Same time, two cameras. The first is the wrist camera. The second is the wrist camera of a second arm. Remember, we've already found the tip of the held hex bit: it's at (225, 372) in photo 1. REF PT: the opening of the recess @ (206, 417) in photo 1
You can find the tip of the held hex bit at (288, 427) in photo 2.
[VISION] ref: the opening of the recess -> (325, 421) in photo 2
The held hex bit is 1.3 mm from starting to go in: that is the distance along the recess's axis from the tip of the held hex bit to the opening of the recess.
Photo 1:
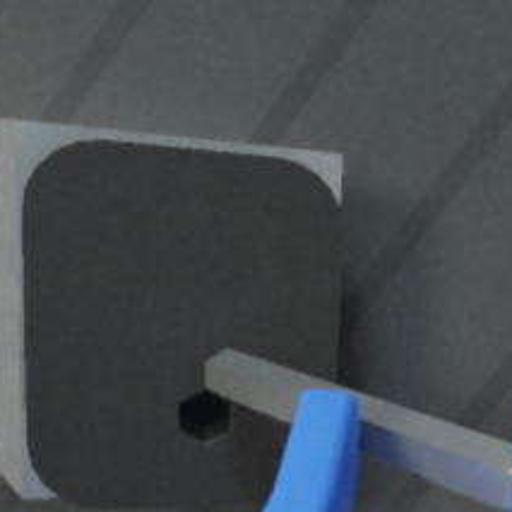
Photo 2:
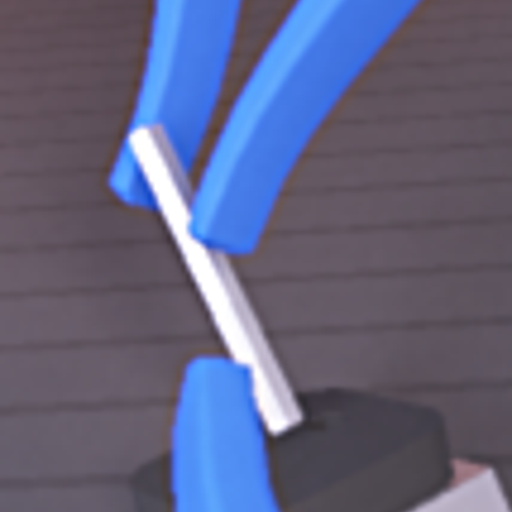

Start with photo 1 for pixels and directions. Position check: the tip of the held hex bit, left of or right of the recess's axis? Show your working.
Tip at (225, 372), recess at (206, 417)
Gap along the axis ≈ 1.3 mm
Pushed straight in, it lands at (224, 370)
Its miss has a component of 22.3 px right
Scale that way ≈ 6.41 px/mm
Offset = 22.3 / 6.41 = 3.5 mm
Final answer: right
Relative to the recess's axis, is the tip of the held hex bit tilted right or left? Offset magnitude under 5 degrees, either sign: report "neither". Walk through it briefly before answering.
Tip at (225, 372)
50 mm back along its center line: (413, 442)
If it were straight, that would be at (268, 460)
The difference has a component of 151.6 px right
At about 8.27 px/mm, that's 151.6 / 8.27 = 18.3 mm
Its back end leans asin(18.3 / 50) = 21° that way, so its tip points left
Final answer: left
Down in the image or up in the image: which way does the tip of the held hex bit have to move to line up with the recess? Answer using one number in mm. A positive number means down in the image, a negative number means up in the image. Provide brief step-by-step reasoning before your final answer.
Tip at (225, 372), recess at (206, 417)
Gap along the axis ≈ 1.3 mm
Pushed straight in, it lands at (224, 370)
Its miss has a component of 44.7 px up in the image
Scale that way ≈ 5.92 px/mm
Offset = 44.7 / 5.92 = 7.6 mm
Final answer: 7.6
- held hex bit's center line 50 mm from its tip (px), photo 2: (187, 218)
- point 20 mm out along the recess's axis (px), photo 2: (305, 334)
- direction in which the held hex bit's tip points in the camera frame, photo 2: [0.42, 0.90, -0.08]
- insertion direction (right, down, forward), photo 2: [0.25, 0.93, 0.25]
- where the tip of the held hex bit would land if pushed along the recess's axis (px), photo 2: (289, 433)
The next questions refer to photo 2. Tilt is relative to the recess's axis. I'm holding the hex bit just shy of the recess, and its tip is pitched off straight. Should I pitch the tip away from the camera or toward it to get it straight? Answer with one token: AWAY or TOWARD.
AWAY
